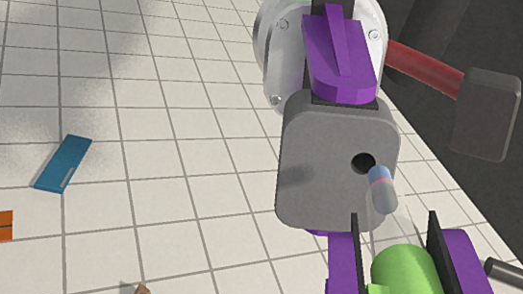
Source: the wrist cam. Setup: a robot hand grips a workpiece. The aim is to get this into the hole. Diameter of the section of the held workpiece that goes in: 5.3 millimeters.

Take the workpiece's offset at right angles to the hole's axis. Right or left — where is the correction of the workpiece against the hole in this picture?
Left
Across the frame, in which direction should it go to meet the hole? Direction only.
left
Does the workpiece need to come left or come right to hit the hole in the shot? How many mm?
Left, 3.1 mm
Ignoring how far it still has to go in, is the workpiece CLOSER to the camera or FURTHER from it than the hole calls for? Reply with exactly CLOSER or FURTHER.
CLOSER
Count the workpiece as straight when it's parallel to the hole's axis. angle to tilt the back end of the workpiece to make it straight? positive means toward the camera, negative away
-3°
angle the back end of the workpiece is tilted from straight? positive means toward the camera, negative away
+3°
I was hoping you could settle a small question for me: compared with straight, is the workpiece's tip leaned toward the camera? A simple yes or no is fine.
No
